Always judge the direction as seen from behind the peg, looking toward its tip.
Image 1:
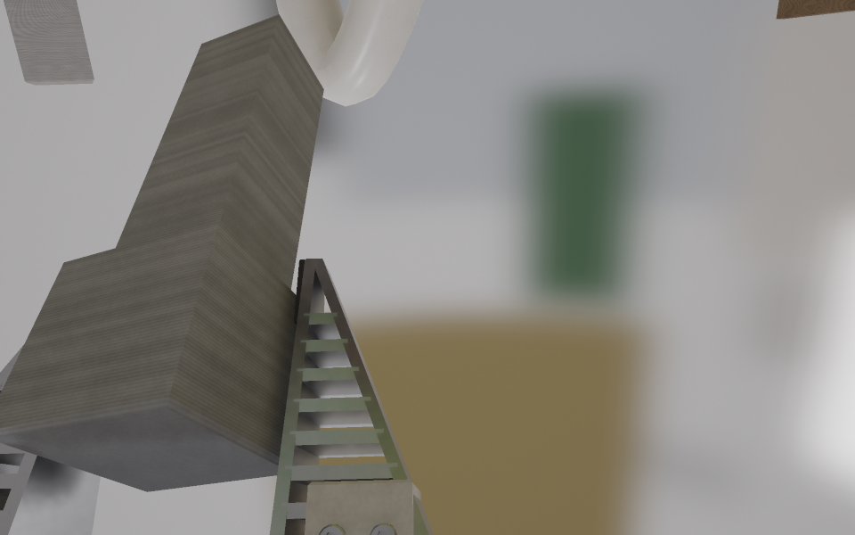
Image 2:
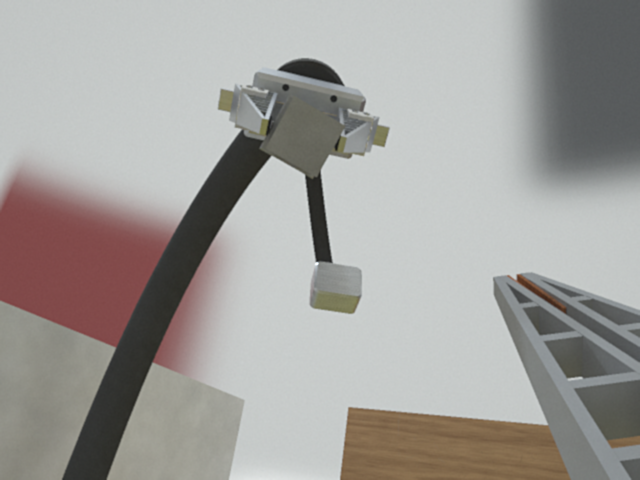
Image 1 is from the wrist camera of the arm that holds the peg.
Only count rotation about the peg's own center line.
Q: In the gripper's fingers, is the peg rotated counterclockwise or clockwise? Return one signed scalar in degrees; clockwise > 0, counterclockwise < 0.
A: -17
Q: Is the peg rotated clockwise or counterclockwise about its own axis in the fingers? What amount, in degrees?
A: 17° counterclockwise
